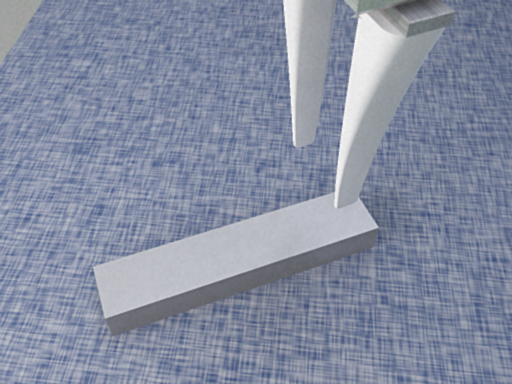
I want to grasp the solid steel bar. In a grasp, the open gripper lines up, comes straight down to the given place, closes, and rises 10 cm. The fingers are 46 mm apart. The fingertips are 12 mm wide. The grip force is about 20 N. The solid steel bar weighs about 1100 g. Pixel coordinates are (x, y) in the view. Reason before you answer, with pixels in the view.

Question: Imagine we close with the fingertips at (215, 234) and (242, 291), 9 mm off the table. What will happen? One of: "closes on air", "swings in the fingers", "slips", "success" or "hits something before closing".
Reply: Way in: clear.
The fingers overlap it by 13 mm from their tips.
Width at the pads: 36 mm
Once gripped, the pads press on it head-on.
Weight: about 1100 g
Center of mass: (240, 256), 8 mm horizontally from the middle of where it's gripped
The pads can hold that.
Answer: success
